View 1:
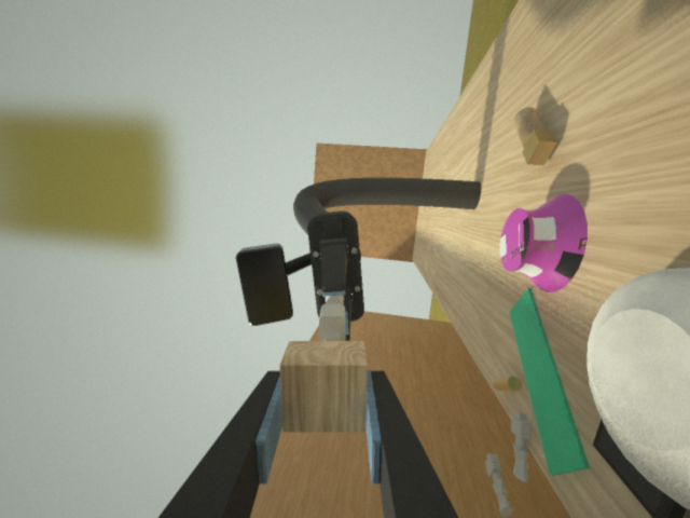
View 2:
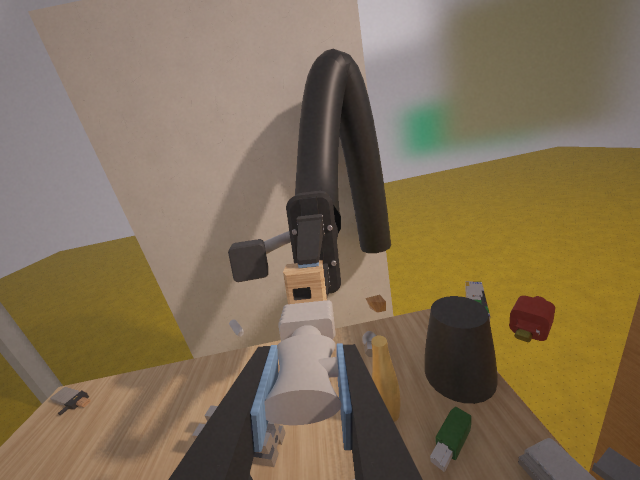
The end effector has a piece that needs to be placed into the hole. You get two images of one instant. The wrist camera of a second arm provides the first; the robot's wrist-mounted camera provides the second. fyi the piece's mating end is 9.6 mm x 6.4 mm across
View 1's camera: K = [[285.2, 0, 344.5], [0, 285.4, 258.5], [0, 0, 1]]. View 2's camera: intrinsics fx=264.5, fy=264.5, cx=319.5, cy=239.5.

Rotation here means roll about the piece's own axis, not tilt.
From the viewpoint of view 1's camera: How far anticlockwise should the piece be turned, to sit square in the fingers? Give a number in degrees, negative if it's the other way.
5
